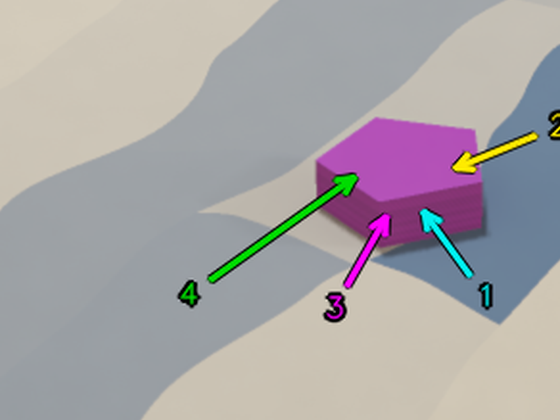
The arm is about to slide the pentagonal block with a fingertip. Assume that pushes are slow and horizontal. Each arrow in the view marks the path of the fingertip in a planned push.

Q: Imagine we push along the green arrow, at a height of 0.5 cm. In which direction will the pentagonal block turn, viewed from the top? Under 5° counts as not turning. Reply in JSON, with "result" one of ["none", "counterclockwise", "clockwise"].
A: {"result": "clockwise"}
